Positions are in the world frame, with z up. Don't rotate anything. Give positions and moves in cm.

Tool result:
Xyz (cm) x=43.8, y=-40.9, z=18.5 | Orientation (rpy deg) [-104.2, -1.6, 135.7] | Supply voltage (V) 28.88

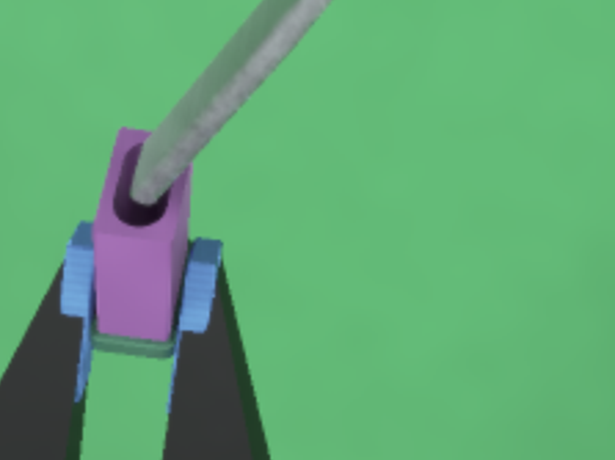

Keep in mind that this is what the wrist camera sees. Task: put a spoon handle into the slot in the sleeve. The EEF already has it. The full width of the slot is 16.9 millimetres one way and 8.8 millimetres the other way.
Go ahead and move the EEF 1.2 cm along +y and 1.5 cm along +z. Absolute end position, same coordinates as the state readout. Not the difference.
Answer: x=43.8, y=-39.7, z=20.0
